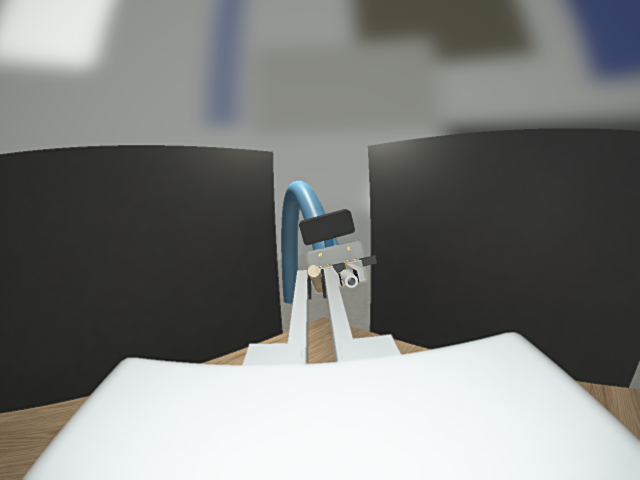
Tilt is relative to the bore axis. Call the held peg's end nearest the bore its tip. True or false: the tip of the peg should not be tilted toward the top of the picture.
False
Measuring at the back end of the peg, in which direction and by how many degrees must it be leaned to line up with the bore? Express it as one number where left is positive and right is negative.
-4°
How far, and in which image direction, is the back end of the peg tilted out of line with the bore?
4° to the left
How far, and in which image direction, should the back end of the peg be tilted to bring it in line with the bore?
4° to the right
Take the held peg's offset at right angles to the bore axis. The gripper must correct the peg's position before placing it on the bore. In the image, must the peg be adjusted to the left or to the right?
To the right
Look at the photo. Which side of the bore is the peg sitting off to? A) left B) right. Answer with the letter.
A
